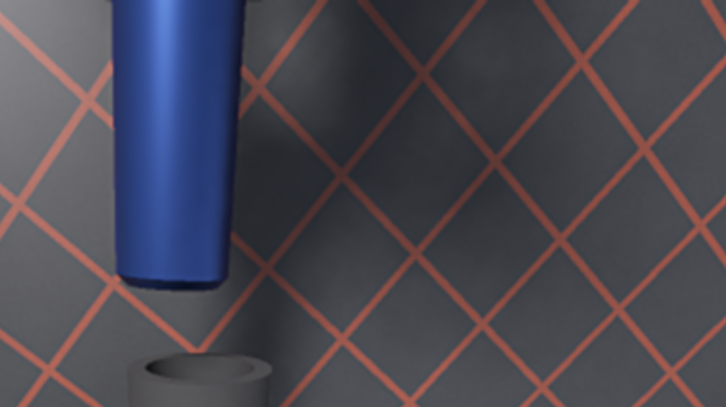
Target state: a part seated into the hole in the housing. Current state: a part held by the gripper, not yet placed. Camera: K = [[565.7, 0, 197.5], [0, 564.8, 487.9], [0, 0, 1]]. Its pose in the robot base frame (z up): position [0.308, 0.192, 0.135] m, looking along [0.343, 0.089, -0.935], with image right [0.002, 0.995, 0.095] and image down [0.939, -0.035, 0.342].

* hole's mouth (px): (199, 366)
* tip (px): (172, 286)
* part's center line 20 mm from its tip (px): (175, 130)
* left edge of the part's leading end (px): (126, 284)
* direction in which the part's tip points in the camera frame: [-0.04, 0.91, 0.42]
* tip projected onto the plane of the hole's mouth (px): (173, 364)
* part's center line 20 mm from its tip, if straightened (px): (170, 129)
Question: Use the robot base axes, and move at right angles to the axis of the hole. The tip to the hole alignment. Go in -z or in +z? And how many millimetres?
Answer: 1.9 mm +z
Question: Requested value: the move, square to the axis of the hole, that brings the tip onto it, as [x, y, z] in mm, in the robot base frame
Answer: [0.2, 4.0, 1.9]
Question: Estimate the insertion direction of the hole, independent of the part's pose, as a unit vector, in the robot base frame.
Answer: [1.00, 0.00, -0.08]
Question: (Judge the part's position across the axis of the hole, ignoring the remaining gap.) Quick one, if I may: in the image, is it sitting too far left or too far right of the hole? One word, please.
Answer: left
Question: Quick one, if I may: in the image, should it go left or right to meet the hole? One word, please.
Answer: right
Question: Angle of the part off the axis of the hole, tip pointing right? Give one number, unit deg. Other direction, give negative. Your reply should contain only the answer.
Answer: -2
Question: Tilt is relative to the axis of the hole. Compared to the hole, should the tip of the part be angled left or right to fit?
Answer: Right.
